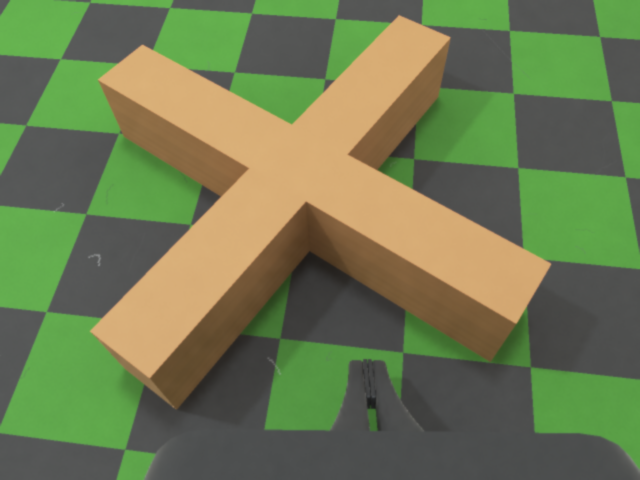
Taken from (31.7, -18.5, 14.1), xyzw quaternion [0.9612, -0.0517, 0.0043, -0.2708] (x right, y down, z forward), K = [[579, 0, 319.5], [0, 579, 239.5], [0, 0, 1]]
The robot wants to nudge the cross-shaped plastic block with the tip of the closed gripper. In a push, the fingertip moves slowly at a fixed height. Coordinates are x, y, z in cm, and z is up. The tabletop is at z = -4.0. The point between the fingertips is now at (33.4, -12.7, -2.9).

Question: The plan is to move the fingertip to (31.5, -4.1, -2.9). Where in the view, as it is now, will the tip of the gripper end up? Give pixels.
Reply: (285, 153)

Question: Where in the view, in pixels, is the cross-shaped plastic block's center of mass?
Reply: (300, 189)

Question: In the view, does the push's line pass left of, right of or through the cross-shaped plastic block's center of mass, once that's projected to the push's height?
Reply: Through it

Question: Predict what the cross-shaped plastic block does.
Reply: It slides along with almost no turn.

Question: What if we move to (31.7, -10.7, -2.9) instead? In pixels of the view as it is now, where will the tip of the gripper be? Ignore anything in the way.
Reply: (305, 311)

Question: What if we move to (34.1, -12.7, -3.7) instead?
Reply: (387, 370)

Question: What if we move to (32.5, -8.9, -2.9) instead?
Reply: (322, 260)
